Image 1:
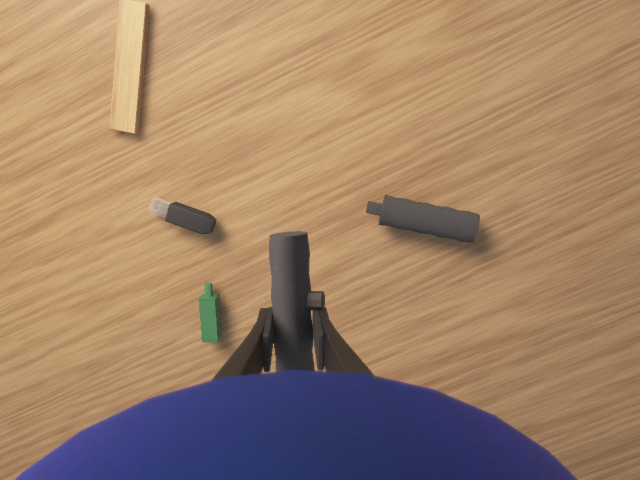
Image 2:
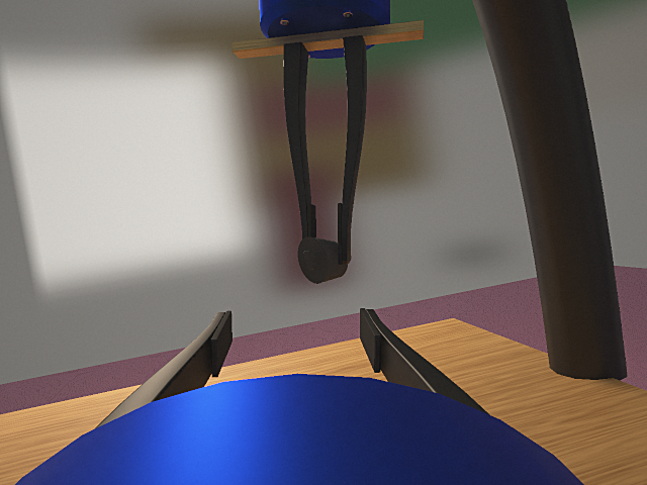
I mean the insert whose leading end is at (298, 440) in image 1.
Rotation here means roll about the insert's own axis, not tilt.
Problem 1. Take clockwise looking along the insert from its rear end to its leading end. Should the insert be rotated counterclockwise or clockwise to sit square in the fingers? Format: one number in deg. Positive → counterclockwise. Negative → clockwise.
17
